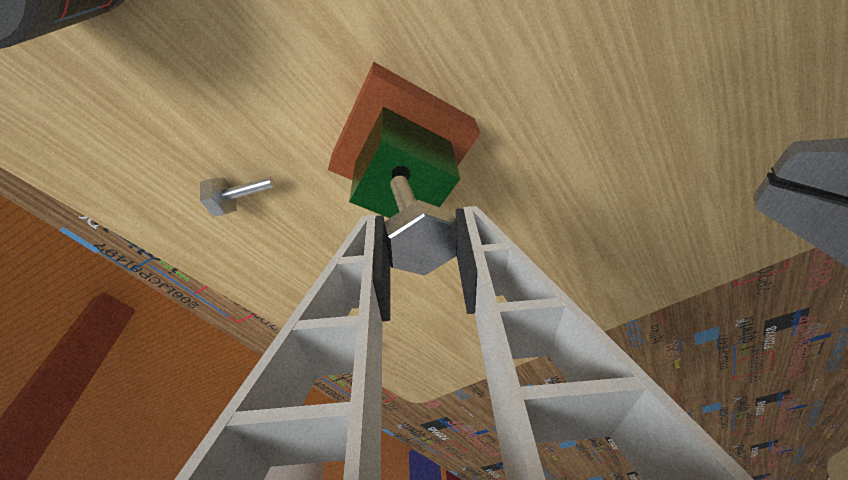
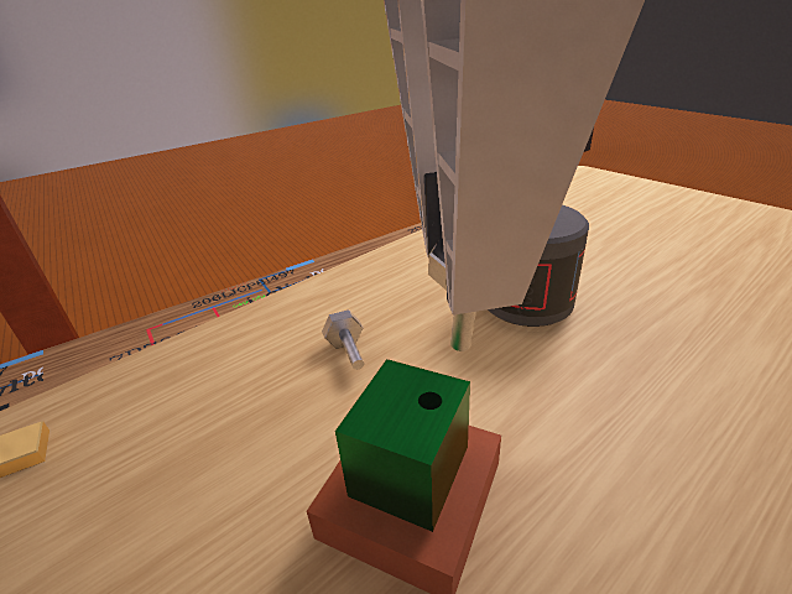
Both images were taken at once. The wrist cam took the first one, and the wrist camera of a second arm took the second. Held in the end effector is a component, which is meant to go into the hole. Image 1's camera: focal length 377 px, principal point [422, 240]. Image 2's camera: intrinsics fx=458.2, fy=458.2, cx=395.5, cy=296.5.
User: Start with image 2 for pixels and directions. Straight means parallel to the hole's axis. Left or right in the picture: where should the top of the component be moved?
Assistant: Left

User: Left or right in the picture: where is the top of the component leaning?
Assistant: Right

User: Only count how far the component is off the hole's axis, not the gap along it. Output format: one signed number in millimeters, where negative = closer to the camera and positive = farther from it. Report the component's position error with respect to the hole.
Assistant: 2.2

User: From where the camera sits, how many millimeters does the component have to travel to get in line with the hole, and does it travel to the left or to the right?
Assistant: 9.1 mm, to the left

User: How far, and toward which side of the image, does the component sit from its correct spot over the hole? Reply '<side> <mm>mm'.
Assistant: right 9.1mm

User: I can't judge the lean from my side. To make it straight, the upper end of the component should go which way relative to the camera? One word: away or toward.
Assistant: away

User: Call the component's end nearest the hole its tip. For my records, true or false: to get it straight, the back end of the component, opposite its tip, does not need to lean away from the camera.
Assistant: False
